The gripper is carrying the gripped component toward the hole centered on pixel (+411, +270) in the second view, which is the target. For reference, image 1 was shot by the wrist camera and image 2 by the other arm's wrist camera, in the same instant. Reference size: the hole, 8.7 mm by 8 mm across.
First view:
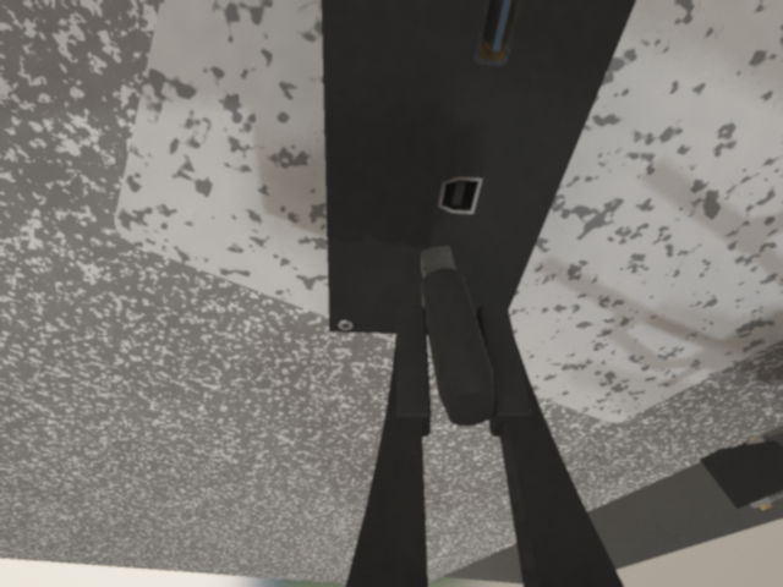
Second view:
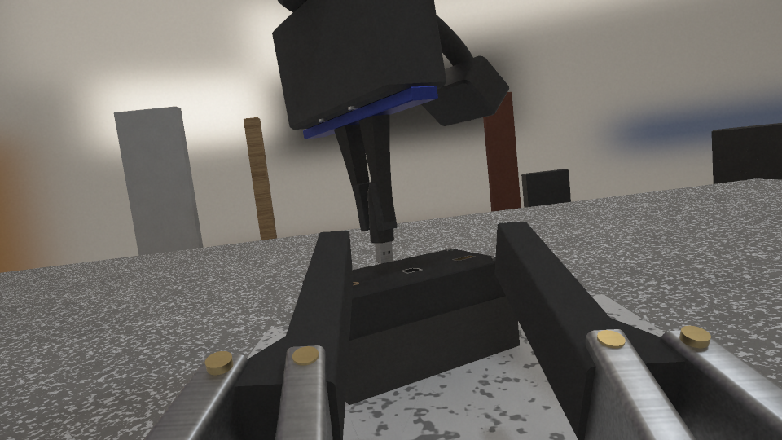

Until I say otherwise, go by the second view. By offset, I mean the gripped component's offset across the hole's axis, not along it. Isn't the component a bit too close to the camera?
Yes
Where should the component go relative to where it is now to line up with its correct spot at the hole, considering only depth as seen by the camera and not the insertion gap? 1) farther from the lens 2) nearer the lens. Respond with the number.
1
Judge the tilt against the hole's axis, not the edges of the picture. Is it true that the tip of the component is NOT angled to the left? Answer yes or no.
no
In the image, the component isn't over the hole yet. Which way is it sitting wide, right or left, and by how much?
Left, 15 mm
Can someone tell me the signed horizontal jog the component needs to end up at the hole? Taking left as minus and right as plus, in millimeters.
+15 mm
